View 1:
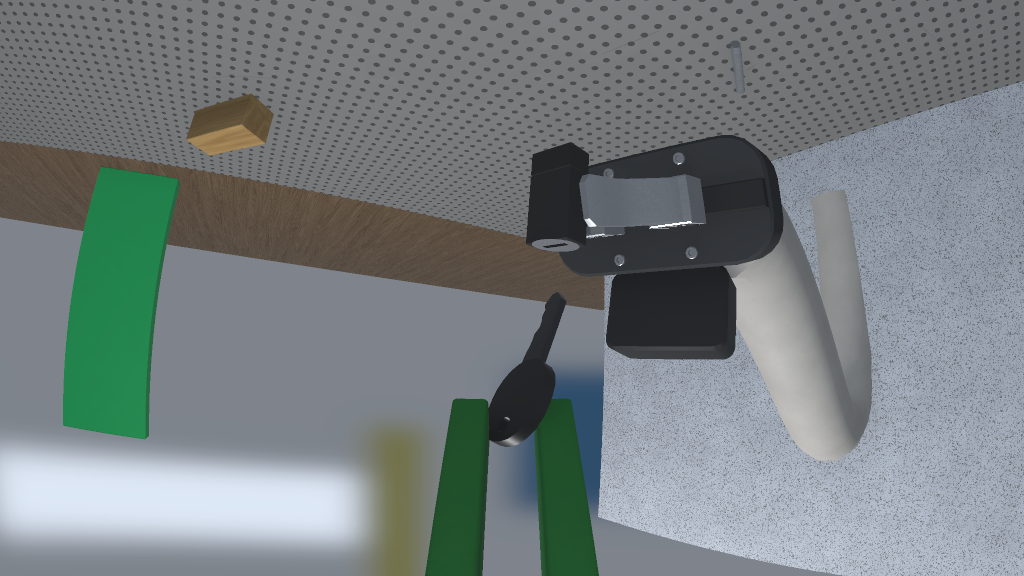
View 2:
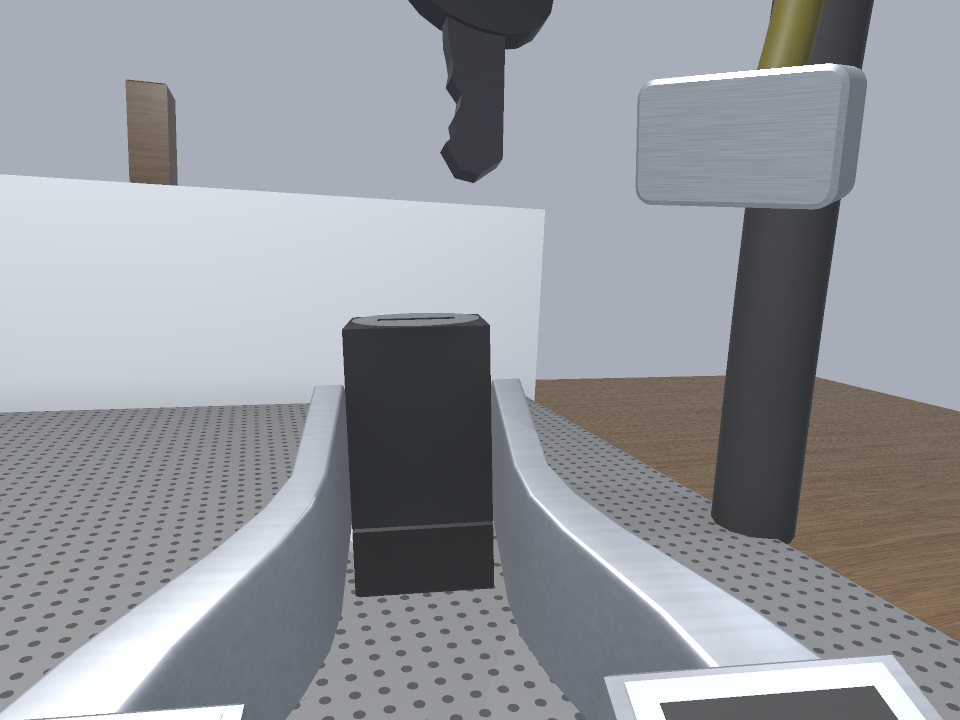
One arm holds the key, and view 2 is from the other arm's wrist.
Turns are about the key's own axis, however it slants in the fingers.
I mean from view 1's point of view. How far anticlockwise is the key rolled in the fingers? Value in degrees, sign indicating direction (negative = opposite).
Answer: -34.8
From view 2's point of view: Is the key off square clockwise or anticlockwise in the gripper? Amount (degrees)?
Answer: Anticlockwise, 34.8 degrees
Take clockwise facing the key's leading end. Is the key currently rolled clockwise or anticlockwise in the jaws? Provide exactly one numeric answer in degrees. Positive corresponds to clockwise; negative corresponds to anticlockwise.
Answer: -34.8
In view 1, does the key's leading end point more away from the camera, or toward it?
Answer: Away
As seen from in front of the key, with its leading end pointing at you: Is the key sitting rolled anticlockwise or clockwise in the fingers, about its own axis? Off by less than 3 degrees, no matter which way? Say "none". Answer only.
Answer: Anticlockwise
